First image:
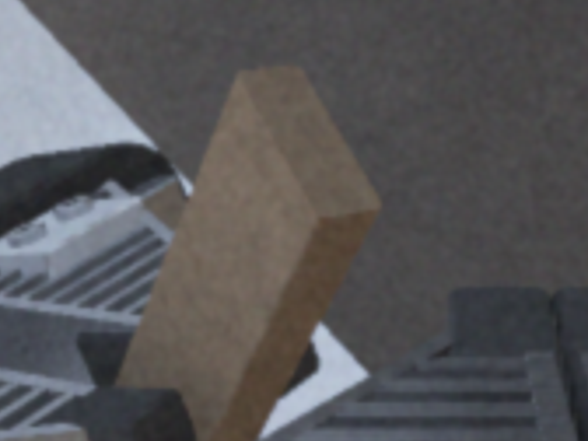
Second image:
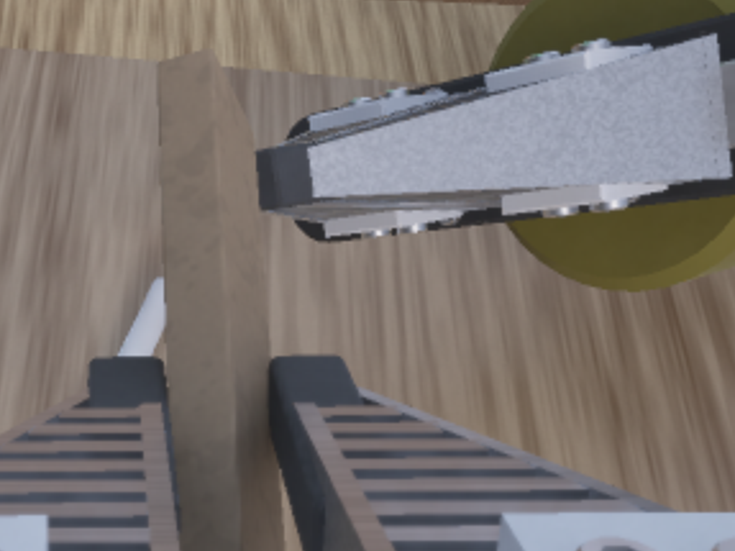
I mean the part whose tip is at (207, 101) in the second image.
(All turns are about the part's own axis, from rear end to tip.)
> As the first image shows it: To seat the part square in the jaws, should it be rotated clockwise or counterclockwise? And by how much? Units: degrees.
Counterclockwise, 21°
